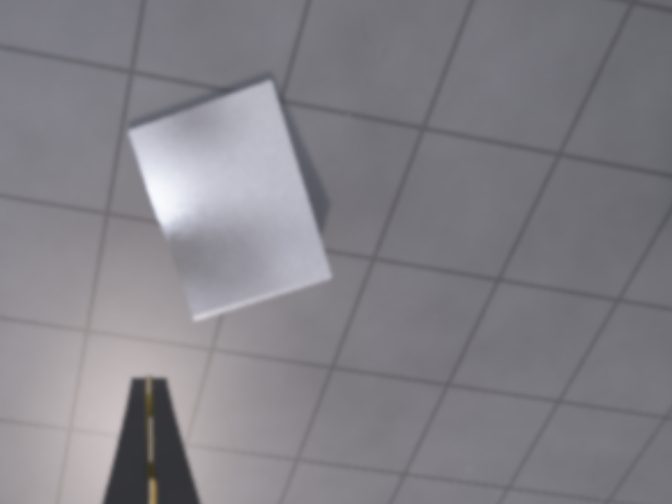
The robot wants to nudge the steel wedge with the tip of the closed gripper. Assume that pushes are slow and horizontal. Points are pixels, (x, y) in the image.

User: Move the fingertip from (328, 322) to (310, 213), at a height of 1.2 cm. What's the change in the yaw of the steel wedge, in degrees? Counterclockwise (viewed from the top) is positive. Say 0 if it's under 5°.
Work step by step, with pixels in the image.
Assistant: In the image, it goes mostly up.
The center of mass is at (236, 222). Projected to the push's height, it's at (238, 226).
The push's line passes right of the center of mass.
Pushing up, right of the center of mass, turns it counterclockwise.
Answer: 33
